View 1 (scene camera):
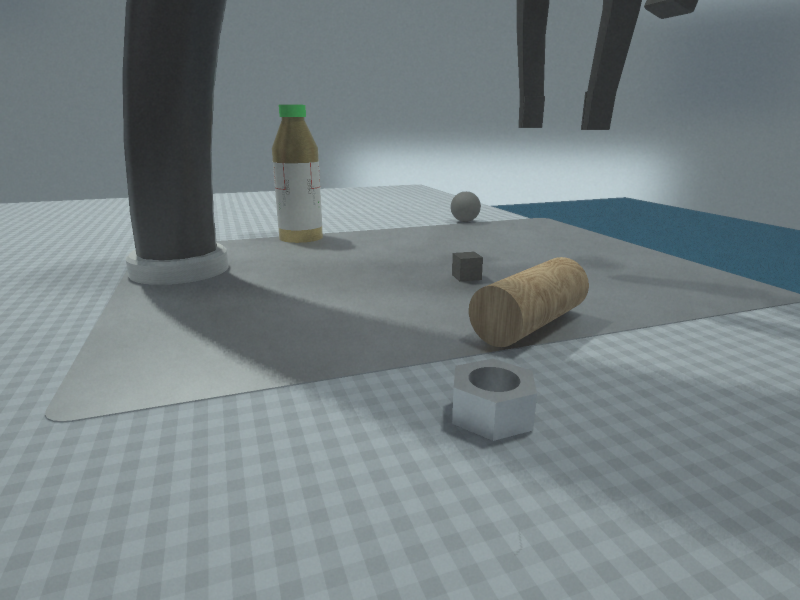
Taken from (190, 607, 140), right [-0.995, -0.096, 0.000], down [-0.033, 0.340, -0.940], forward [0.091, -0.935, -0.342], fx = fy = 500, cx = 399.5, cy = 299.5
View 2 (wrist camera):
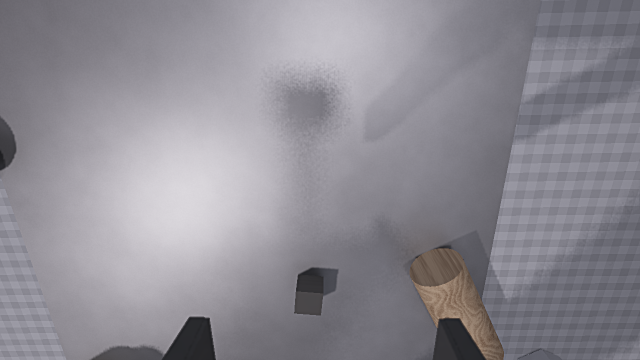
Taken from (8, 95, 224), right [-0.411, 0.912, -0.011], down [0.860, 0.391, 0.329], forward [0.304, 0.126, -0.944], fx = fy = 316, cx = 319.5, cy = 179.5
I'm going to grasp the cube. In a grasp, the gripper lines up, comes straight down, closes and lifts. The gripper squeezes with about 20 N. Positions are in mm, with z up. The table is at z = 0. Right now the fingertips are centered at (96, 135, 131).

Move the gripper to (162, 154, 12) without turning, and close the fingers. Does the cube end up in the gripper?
Yes

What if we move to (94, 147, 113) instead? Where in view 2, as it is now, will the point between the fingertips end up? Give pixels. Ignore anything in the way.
(348, 312)

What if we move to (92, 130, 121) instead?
(315, 307)
